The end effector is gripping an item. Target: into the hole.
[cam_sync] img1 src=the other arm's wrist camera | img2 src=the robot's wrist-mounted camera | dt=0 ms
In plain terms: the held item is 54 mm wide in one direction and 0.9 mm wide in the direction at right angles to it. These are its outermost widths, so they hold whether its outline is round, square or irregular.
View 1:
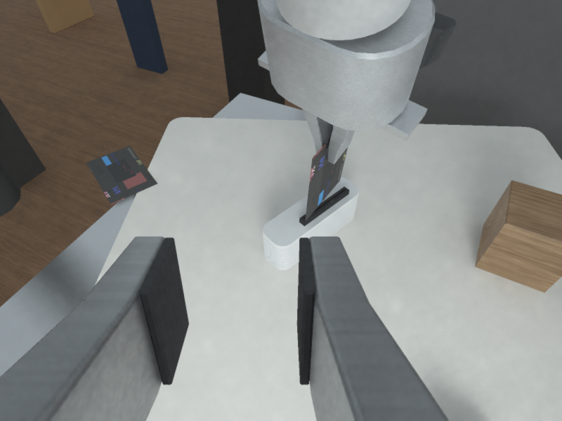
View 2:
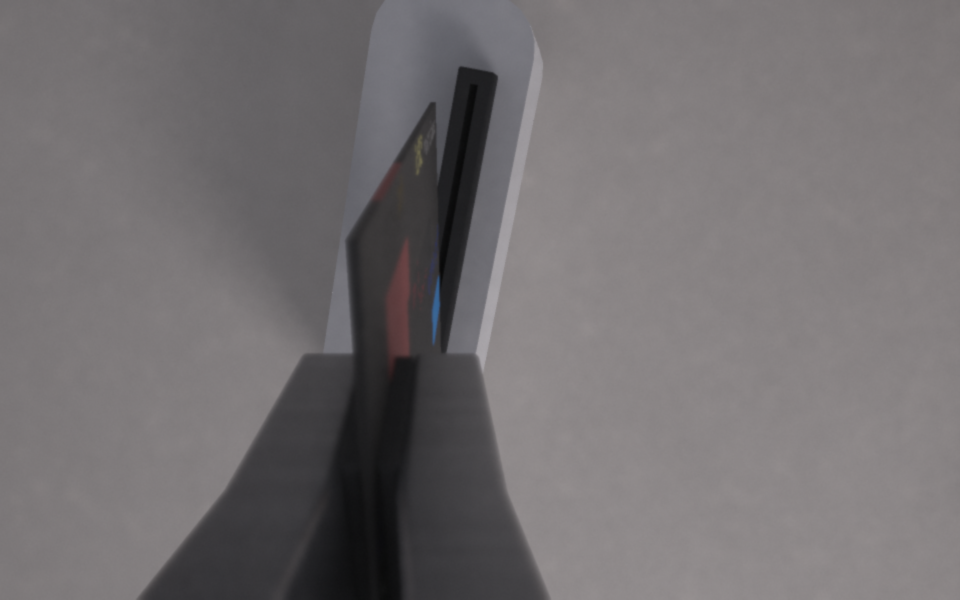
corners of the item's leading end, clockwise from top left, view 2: [430, 110], [436, 110], [441, 379], [436, 379]

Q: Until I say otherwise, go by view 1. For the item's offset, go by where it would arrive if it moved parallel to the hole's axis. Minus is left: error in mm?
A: -2 mm

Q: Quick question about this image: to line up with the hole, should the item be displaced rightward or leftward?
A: It should be displaced rightward.
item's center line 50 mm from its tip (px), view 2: [413, 375]
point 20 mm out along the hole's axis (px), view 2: [427, 243]
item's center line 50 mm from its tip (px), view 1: [329, 165]
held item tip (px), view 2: [436, 253]
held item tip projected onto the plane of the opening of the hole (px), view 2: [443, 248]
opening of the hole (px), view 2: [447, 230]
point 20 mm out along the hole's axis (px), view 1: [327, 187]

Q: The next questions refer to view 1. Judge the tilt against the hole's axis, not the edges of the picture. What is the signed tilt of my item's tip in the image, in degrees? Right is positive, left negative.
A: -2°
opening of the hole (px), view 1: [325, 203]
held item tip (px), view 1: [323, 200]

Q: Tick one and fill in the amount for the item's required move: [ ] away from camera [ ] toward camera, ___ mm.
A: Away from camera, 3 mm

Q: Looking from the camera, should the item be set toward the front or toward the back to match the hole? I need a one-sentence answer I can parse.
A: It should be set toward the back.

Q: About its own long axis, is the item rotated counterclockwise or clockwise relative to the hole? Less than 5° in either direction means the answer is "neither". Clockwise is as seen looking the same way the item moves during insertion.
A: counterclockwise

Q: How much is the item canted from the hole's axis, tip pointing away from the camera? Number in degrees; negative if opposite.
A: 11

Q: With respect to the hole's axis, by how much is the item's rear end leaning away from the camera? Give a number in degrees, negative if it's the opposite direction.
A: -11
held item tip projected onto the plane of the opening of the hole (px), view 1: [322, 205]
